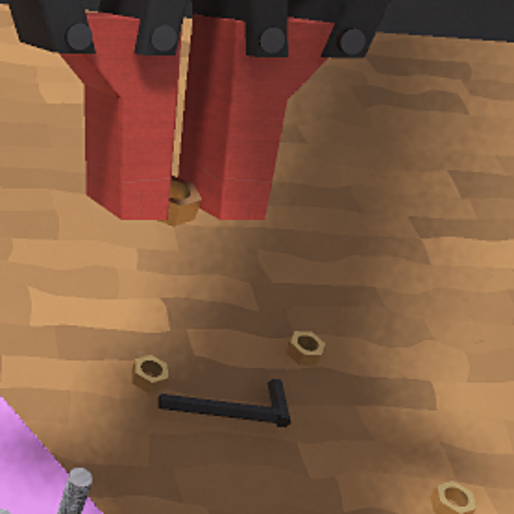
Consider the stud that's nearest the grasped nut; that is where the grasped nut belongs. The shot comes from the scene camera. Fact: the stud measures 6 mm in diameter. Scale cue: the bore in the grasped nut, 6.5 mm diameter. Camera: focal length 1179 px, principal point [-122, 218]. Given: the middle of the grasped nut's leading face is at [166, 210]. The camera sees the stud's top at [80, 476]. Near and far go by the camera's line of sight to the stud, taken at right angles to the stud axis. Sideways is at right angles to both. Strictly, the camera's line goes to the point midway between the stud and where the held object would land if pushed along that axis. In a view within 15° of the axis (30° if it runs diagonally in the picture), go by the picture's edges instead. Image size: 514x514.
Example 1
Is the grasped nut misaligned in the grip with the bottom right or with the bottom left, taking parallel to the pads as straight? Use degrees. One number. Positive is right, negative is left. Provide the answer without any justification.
-4

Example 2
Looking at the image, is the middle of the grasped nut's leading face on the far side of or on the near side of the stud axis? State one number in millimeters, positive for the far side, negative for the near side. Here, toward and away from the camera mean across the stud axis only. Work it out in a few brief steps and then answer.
Bottom at [166, 210], stud at [80, 476]
Gap along the axis ≈ 86.3 mm
Pushed straight on, it lands at [80, 476]
Its miss has a component of 0.4 px to the far side
Scale that way ≈ 3.25 px/mm
Offset = 0.4 / 3.25 = 0.1 mm
So: +0.1
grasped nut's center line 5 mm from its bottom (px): [173, 189]
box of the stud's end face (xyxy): [69, 466, 92, 486]
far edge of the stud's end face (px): [83, 467]
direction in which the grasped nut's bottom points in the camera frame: [-0.14, 0.81, 0.58]
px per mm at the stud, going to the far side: 3.2
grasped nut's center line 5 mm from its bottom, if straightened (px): [173, 191]
